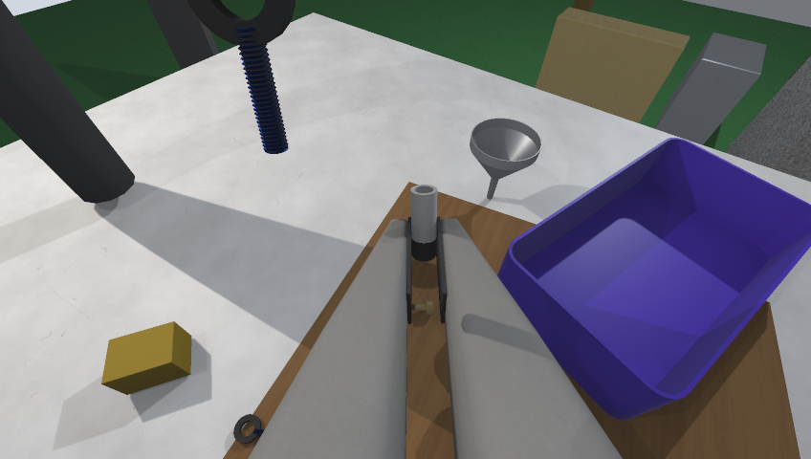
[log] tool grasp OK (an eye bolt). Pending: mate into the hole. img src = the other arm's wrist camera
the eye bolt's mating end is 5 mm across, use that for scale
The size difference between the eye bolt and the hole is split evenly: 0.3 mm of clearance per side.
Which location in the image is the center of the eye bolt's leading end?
(276, 149)

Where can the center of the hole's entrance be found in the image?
(423, 189)

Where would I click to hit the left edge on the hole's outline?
(414, 190)

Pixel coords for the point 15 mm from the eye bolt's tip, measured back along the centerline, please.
(258, 71)

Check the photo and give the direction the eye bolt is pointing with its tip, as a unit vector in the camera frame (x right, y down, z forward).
[0.00, 0.80, 0.60]

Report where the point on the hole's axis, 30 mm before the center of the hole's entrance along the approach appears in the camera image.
(423, 82)

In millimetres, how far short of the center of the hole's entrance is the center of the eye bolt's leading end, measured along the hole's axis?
21.1 mm

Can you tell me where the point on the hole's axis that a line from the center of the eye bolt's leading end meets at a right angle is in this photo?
(423, 117)

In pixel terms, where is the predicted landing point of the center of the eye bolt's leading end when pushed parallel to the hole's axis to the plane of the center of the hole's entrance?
(295, 237)

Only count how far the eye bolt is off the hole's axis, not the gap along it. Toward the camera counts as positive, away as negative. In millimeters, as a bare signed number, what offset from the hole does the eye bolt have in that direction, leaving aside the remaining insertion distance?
23.0

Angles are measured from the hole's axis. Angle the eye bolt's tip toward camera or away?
toward

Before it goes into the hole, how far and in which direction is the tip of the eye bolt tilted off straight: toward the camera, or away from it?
8° away from the camera
